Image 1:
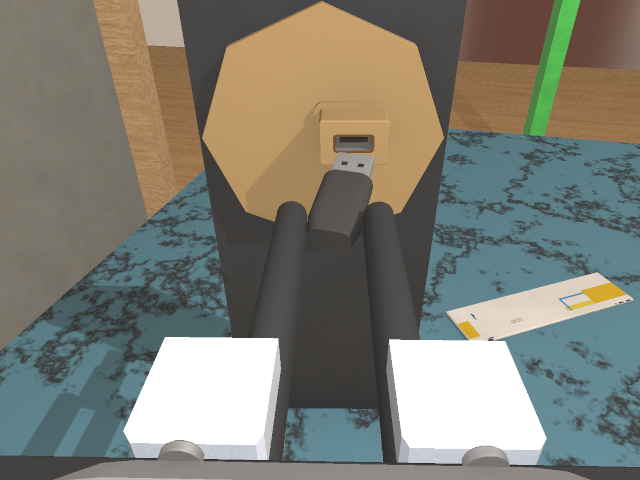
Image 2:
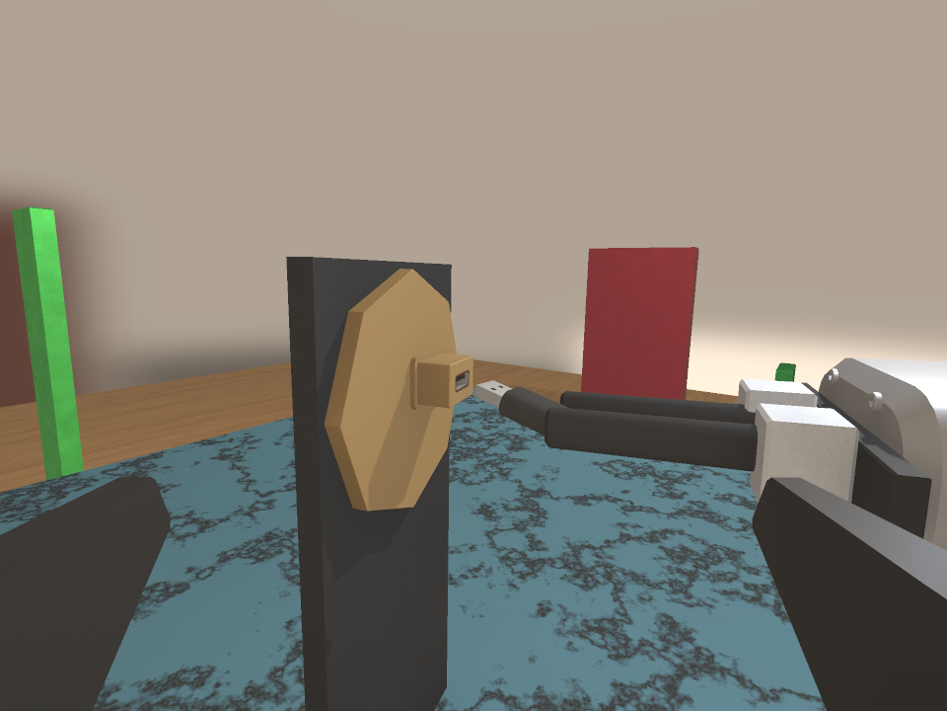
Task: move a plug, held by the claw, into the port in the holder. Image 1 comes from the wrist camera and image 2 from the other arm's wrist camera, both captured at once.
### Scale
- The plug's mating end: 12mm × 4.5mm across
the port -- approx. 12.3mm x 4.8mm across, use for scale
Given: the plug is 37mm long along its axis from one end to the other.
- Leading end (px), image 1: (356, 159)
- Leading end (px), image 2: (483, 387)

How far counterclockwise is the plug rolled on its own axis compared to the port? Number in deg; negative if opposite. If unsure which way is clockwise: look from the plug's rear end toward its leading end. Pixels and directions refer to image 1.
0

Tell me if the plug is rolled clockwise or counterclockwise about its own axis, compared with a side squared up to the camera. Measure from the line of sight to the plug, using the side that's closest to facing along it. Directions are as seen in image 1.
Counterclockwise

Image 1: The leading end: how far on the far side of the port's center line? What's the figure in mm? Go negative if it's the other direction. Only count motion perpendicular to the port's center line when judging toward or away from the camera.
2

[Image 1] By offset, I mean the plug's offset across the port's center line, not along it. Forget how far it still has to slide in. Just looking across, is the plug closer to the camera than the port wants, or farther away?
farther away

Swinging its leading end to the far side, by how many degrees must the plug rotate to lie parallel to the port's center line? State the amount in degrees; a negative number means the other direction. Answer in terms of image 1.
12

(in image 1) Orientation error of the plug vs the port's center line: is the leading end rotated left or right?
Right
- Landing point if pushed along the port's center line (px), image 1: (355, 149)

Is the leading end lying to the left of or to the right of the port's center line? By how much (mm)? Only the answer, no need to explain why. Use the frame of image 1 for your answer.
0 mm

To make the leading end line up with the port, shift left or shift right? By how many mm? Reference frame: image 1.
0 mm
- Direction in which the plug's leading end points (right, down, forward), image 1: [0.25, -0.71, 0.65]
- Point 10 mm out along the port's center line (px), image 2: (487, 383)
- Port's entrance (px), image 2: (462, 380)
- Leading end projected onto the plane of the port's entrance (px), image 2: (462, 385)
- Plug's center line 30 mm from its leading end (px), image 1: (334, 222)
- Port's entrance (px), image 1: (353, 143)
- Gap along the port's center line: 8 mm
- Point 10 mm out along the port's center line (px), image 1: (354, 155)
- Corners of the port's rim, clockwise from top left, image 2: (456, 377), (468, 371), (468, 383), (456, 390)
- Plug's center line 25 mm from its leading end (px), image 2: (541, 414)
